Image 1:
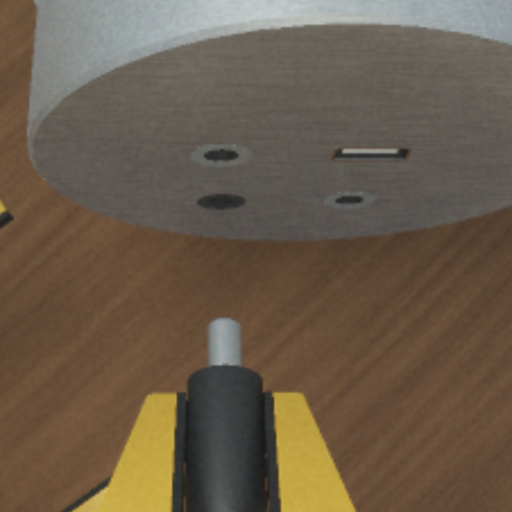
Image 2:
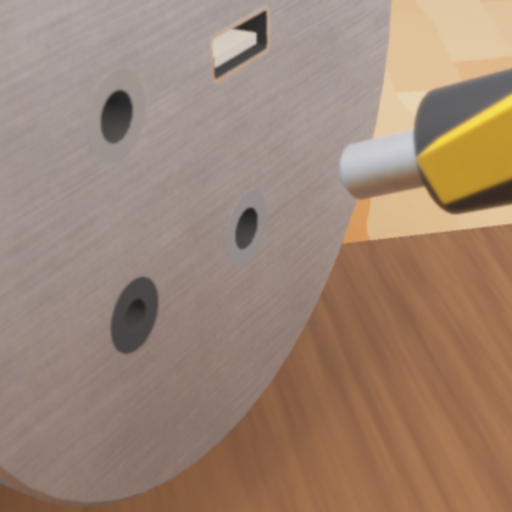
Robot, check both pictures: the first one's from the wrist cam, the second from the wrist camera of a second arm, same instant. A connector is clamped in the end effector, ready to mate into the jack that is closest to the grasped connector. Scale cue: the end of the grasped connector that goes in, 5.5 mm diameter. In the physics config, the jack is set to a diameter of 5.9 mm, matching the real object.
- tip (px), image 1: (224, 324)
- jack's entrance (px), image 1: (221, 155)
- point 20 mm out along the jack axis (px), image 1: (223, 270)
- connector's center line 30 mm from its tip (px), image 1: (225, 498)
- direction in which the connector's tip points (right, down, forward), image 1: [-0.01, -0.79, 0.61]
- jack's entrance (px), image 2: (116, 116)
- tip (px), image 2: (350, 173)
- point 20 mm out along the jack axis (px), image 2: (272, 151)
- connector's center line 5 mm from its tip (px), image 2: (393, 163)
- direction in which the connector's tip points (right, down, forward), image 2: [-0.72, 0.07, 0.69]
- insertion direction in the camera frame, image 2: [-0.82, -0.28, 0.50]
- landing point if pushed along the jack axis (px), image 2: (117, 121)
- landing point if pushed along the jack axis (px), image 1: (221, 156)

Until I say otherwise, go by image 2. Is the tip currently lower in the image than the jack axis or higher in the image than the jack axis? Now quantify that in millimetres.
lower, 0.5 mm

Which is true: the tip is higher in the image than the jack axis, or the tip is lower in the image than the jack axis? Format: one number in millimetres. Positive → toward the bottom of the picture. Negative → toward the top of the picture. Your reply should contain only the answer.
0.5

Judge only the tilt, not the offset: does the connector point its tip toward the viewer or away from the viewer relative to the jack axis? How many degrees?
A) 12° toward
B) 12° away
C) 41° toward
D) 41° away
B

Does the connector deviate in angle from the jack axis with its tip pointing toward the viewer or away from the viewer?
away

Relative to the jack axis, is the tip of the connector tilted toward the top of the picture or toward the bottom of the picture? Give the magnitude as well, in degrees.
down, 21°
